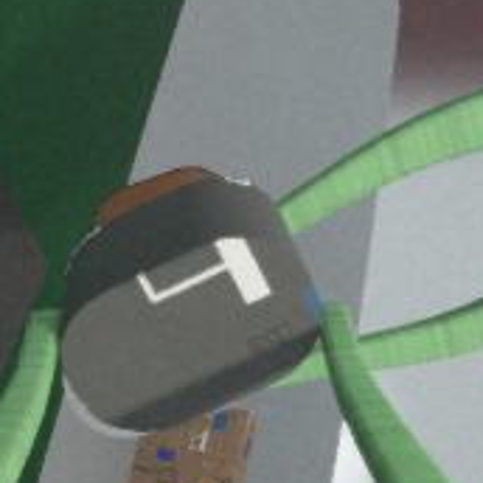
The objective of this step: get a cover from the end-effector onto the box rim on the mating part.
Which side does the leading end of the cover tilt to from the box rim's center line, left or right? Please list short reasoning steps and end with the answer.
Leading end at [178, 265]
20 mm back along its center line: [186, 313]
If it were straight, that would be at [178, 306]
The difference has a component of 8.6 px right
At about 5.49 px/mm, that's 8.6 / 5.49 = 1.6 mm
Its tail end leans asin(1.6 / 20) = 5° that way, so its leading end points left
So: left
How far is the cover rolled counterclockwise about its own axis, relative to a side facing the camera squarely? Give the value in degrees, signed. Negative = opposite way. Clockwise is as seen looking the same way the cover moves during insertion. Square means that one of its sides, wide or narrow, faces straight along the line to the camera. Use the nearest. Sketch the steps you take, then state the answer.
Across its leading end, its midline runs from [77, 313] to [282, 216]
Square to the camera, that would run from [65, 284] to [291, 245]
So it's rolled about 17° counterclockwise
So: 17
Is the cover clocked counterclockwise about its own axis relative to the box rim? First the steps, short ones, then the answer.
Across its leading end, its midline runs from [77, 313] to [282, 216]
Matched to the box rim, that would run from [72, 303] to [286, 226]
So it's rolled about 6° counterclockwise
So: yes
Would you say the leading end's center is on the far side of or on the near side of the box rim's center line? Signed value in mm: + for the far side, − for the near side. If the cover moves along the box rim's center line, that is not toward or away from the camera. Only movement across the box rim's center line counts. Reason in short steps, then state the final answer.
Leading end at [178, 265], box rim at [159, 373]
Gap along the axis ≈ 3.3 mm
Pushed straight on, it lands at [178, 260]
Its miss has a component of 114.0 px to the near side
Scale that way ≈ 4.29 px/mm
Offset = 114.0 / 4.29 = 26.6 mm
So: -26.6
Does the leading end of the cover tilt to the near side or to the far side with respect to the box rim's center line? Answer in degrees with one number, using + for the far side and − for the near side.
-4
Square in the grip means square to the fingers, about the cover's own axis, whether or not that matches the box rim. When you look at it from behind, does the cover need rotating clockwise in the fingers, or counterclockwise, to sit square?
clockwise
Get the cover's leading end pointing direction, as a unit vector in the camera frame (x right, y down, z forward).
[-0.10, -0.33, 0.94]
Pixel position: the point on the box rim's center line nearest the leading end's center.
[159, 380]
